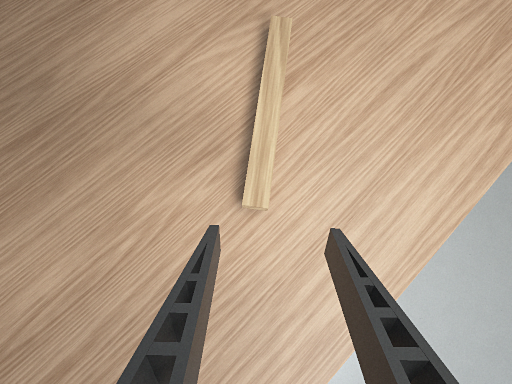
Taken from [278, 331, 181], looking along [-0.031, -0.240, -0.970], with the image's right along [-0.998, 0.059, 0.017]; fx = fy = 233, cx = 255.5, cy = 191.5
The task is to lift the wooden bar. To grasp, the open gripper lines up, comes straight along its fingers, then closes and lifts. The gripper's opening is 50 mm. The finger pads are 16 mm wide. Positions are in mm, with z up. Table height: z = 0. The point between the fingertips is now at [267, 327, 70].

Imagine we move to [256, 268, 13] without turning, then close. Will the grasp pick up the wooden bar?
Yes.

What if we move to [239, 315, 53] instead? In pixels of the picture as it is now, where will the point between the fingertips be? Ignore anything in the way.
[319, 217]

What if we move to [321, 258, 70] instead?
[162, 114]
